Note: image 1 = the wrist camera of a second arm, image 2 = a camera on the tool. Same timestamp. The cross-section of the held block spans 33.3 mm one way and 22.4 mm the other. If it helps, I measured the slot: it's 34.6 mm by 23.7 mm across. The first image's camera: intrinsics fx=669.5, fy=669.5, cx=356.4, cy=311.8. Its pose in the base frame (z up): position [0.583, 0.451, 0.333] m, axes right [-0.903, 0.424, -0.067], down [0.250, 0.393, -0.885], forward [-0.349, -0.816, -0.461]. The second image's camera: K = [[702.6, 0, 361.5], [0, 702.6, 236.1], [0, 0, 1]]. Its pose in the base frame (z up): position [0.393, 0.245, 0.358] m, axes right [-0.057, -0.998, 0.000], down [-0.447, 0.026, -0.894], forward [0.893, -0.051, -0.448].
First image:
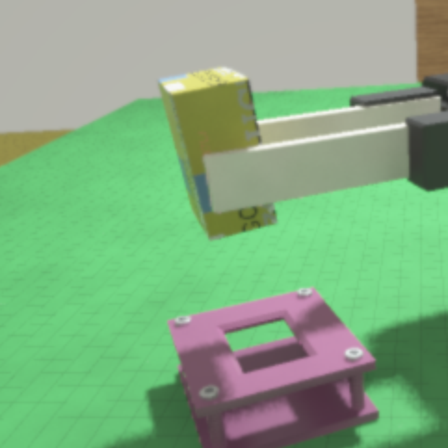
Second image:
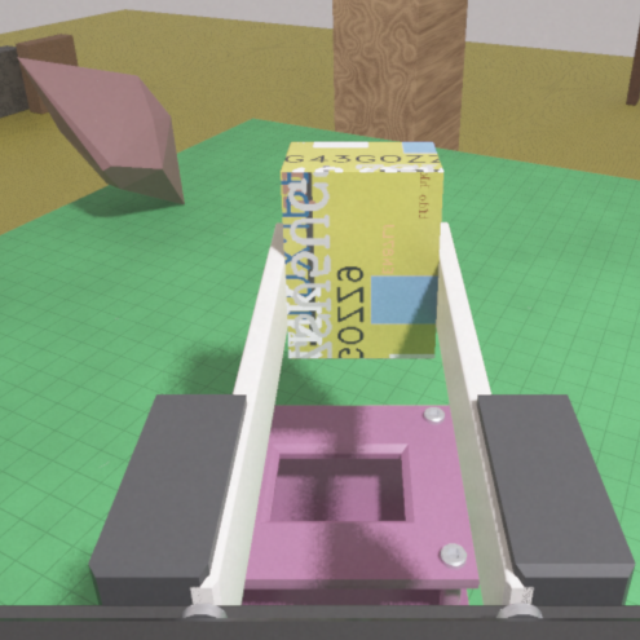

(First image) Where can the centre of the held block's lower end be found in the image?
[233, 217]

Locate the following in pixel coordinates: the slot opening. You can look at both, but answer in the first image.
[264, 339]

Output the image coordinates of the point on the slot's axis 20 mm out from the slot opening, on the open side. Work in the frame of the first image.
[256, 289]

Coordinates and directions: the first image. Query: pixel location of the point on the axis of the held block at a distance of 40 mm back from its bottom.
[204, 95]

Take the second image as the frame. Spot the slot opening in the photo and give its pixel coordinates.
[339, 480]

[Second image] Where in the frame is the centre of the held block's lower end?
[362, 334]

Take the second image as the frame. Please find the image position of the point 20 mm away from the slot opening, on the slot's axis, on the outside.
[337, 422]

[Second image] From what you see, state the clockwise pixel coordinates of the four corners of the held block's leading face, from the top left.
[297, 311], [426, 311], [434, 359], [289, 359]

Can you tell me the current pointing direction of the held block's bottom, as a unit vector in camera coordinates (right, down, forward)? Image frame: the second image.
[0.00, 0.92, 0.38]

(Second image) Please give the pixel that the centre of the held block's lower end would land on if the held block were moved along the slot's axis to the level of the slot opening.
[362, 471]

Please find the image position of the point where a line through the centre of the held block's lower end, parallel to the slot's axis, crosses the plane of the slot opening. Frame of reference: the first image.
[251, 334]

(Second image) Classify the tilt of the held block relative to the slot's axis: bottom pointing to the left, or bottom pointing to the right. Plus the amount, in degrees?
0°

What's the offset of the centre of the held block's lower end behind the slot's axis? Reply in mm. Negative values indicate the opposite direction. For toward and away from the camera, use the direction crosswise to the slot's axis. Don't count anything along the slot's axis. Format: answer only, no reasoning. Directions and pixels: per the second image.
3

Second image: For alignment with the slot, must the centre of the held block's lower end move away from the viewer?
No

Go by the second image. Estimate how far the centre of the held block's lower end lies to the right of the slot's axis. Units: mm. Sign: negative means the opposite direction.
6

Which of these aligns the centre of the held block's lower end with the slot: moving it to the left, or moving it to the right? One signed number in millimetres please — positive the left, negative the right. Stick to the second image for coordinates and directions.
6

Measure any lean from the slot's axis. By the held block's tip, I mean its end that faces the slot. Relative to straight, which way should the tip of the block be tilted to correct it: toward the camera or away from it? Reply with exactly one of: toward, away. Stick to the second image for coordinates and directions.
away

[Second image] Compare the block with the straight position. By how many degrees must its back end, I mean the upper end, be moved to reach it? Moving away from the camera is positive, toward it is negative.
-4°

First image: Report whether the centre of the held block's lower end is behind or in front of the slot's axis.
Behind

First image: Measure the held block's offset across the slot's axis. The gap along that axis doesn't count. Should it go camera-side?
Yes.
